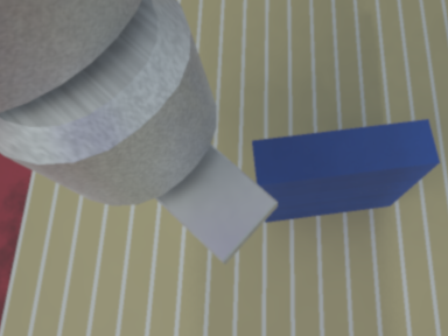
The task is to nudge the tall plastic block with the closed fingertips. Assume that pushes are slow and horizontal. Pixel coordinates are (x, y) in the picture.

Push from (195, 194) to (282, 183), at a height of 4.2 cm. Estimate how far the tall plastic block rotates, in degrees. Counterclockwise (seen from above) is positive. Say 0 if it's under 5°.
0
